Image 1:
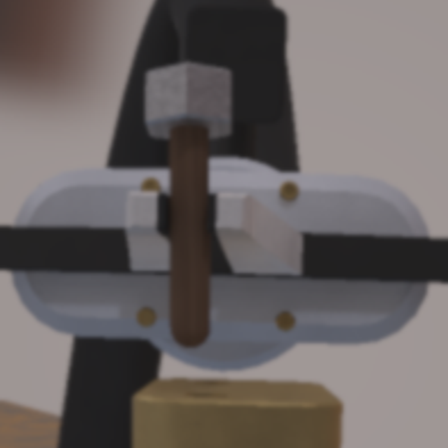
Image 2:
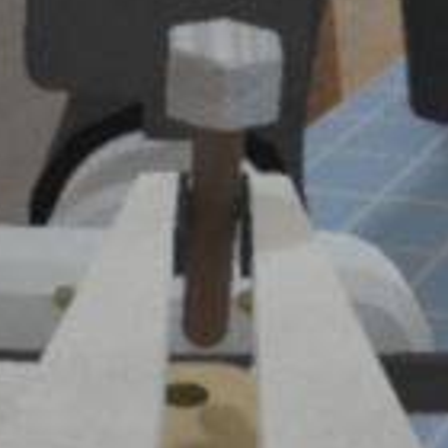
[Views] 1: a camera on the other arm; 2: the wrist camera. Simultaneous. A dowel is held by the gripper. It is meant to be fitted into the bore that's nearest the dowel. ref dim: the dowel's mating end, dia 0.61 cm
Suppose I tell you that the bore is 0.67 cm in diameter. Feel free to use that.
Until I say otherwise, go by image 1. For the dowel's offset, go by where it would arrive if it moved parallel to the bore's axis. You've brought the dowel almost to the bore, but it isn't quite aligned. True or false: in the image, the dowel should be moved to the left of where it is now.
False
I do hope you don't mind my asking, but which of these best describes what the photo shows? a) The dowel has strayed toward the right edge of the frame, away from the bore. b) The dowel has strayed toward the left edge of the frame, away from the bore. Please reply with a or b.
b
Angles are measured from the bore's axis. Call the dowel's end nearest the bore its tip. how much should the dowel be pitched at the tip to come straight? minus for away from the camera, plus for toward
-5°
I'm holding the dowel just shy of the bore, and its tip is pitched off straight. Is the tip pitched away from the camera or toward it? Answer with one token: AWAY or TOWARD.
TOWARD
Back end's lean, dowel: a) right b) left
b
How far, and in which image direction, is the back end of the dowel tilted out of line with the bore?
2° to the left
